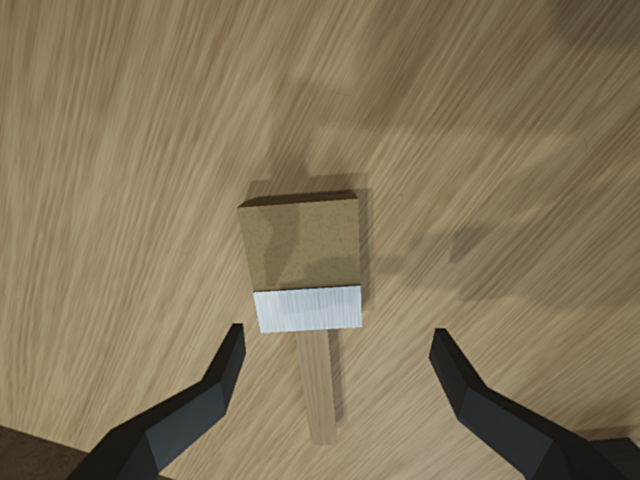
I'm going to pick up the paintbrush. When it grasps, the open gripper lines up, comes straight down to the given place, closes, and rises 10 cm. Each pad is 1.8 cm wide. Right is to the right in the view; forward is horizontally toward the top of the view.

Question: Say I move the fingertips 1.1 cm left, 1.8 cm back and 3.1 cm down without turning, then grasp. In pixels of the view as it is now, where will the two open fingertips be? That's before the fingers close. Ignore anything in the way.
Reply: [243, 324] and [387, 328]

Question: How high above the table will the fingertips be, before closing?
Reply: 0.6 cm

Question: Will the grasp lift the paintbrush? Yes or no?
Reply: Yes

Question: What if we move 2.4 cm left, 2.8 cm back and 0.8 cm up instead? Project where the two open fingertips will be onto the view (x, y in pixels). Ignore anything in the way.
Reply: [194, 398] and [375, 402]

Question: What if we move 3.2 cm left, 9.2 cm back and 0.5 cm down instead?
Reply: [209, 455] and [349, 458]

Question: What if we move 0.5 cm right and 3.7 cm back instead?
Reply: [262, 398] and [429, 401]

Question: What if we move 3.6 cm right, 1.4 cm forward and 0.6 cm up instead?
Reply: [327, 323] and [532, 328]

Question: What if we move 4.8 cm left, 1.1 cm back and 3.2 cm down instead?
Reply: [177, 314] and [323, 317]
